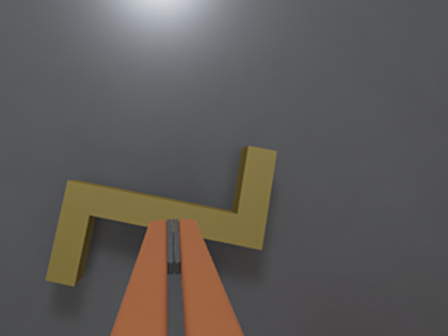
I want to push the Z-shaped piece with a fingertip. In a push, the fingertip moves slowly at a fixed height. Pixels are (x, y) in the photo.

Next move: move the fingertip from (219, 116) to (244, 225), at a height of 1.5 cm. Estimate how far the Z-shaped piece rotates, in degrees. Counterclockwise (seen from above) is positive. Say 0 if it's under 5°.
-24
